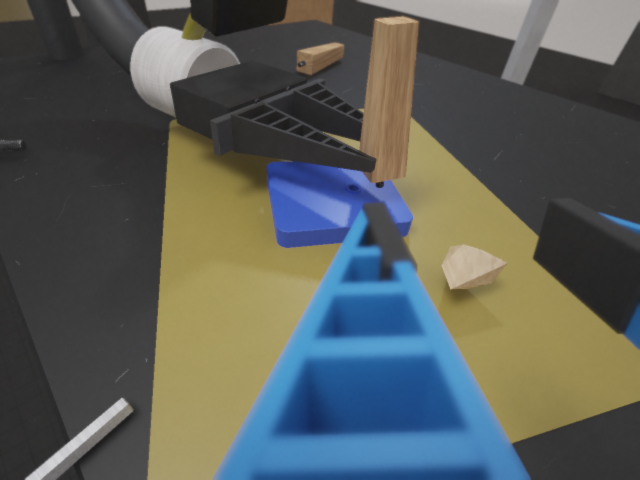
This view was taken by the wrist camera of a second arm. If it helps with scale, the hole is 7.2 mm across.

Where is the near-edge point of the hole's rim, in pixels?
x=353, y=190

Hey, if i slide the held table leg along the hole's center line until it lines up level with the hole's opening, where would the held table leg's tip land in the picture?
x=377, y=193

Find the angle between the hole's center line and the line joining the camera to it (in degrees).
56

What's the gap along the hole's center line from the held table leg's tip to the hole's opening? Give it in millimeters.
6.7 mm

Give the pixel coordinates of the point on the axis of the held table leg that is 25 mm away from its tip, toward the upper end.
x=382, y=152

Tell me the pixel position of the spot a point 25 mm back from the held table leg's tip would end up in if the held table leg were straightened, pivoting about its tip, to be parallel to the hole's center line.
x=386, y=153

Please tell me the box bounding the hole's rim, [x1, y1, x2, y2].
[348, 184, 358, 190]

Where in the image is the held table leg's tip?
x=379, y=185

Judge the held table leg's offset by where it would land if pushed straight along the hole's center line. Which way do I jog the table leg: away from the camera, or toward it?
away

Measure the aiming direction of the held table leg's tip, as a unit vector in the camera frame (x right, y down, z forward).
[0.02, 0.76, 0.65]

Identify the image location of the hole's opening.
x=353, y=187

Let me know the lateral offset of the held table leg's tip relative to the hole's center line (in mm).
17.7
